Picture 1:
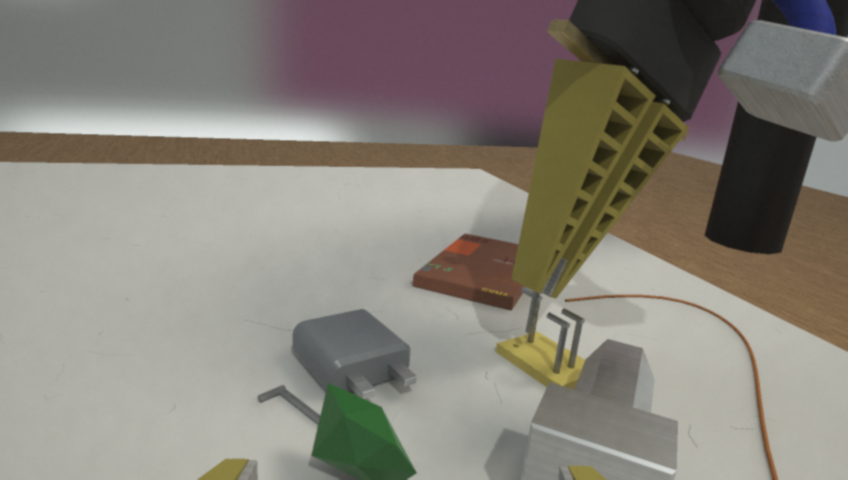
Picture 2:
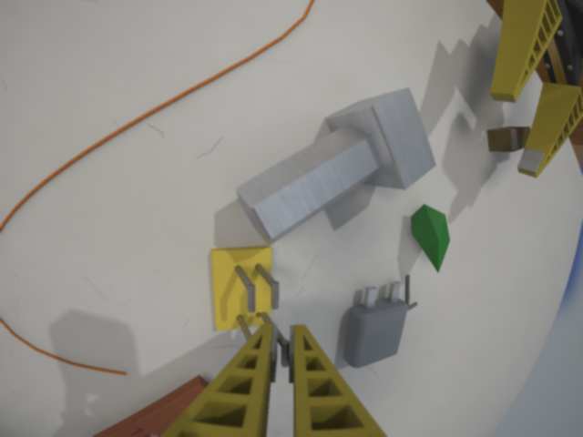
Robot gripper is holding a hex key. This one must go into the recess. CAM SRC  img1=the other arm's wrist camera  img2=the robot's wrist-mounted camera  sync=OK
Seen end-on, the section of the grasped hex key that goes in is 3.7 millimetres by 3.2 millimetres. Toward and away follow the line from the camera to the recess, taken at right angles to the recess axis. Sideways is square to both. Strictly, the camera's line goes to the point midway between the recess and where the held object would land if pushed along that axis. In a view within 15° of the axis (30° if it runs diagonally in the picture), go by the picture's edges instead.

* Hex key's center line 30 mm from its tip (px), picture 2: (284, 344)
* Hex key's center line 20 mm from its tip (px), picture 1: (535, 298)
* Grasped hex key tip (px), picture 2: (263, 314)
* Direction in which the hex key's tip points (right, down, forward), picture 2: [-0.38, -0.14, 0.91]
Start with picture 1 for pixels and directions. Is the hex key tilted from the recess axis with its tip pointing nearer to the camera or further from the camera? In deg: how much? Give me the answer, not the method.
Further, 1 deg
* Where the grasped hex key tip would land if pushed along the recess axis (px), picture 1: (525, 351)
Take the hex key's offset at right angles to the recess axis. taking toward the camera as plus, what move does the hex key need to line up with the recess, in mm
-3.9 mm
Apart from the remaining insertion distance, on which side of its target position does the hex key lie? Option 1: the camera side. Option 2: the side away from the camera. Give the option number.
1
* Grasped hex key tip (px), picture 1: (528, 332)
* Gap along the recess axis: 11.2 mm
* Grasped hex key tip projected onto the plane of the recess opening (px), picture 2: (257, 304)
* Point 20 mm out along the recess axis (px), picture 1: (521, 312)
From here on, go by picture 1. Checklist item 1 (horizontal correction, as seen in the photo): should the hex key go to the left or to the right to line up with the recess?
Left
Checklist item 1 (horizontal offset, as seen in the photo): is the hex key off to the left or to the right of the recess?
Right
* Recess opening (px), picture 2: (258, 314)
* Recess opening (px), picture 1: (516, 345)
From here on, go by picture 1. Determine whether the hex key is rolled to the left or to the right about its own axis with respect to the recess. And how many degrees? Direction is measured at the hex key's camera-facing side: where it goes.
Hard to tell from this view: somewhere between 4 deg left and 32 deg right. I'd look again from closer, or from another side.
